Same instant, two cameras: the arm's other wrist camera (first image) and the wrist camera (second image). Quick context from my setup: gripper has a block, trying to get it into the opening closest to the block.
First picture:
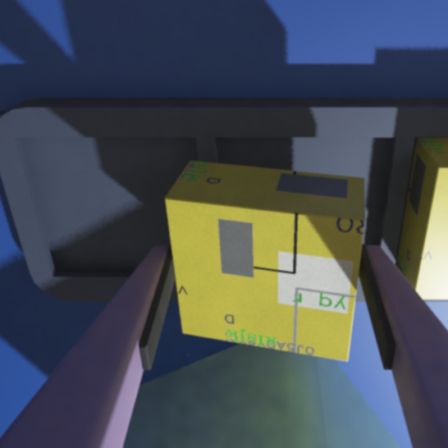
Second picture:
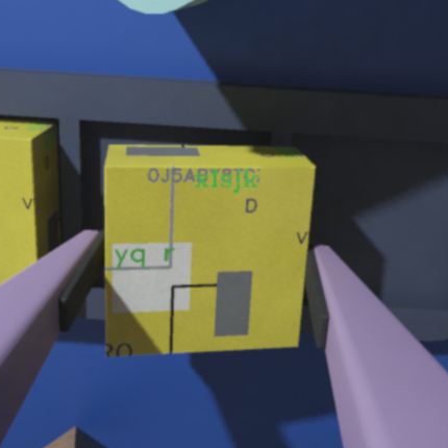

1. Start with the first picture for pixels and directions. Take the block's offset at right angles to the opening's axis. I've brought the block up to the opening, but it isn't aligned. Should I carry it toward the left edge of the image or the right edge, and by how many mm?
The right edge, 10 mm
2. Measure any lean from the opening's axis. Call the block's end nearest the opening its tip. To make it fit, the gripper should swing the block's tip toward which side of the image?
Left
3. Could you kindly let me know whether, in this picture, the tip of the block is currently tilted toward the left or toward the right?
The tip is tilted toward the right.
